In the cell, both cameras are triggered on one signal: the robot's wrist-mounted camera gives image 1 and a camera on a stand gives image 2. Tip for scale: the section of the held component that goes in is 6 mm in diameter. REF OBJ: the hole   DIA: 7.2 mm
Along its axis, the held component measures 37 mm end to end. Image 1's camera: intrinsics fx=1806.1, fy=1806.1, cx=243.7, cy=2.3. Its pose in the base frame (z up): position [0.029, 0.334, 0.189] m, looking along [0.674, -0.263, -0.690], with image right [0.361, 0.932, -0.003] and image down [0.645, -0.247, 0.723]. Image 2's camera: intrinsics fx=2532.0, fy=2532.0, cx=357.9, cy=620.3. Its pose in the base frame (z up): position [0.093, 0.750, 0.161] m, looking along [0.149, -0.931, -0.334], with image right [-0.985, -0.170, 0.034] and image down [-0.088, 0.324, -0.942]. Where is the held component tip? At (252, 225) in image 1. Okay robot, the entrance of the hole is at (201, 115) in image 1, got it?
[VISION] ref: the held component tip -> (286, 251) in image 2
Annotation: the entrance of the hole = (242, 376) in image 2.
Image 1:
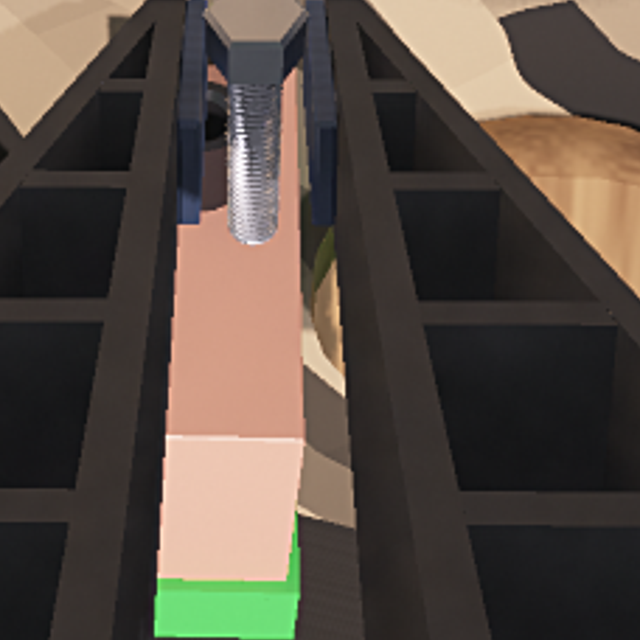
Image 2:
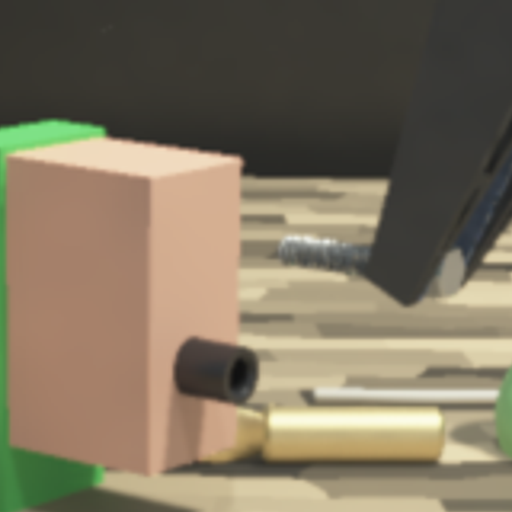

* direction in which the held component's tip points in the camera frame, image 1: [-0.01, 0.67, 0.74]
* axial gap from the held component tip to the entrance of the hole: 14 mm
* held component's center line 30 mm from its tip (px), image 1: (255, 54)
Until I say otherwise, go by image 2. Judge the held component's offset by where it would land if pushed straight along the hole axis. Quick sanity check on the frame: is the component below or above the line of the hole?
Above
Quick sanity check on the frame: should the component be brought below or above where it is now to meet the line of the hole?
Below
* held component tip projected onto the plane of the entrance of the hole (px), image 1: (247, 296)
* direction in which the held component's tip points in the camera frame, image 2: [-0.85, -0.18, 0.49]
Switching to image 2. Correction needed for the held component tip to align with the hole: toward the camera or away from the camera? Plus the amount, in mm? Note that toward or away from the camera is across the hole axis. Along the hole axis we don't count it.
away, 13 mm
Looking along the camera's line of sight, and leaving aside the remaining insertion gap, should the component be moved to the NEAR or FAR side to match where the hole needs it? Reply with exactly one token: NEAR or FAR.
FAR
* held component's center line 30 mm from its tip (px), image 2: (421, 268)
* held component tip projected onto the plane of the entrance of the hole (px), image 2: (226, 241)
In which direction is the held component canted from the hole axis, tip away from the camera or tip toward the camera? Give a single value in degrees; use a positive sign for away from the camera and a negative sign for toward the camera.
-1.8
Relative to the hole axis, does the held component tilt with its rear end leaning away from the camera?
yes
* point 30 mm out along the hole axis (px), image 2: (366, 401)
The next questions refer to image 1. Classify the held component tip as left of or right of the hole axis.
right
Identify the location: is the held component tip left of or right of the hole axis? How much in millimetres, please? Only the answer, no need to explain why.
right, 7 mm
